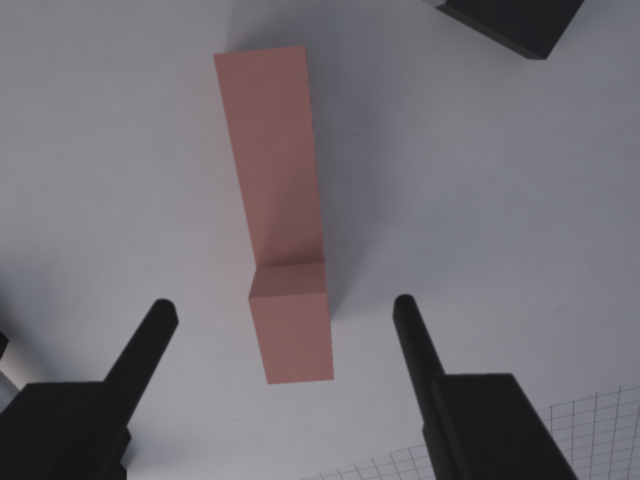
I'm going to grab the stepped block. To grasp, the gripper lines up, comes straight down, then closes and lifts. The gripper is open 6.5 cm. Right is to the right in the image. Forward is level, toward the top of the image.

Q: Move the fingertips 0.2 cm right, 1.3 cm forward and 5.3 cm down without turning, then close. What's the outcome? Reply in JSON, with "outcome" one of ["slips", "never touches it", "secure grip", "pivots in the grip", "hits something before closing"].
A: {"outcome": "never touches it"}

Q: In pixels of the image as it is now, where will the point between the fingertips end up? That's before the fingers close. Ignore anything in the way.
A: [299, 203]

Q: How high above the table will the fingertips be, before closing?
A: 2.1 cm

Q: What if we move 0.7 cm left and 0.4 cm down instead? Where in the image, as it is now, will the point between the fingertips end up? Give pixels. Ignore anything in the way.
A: [262, 300]

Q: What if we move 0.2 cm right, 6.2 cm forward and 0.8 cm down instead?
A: [285, 84]

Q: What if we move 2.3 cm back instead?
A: [288, 361]
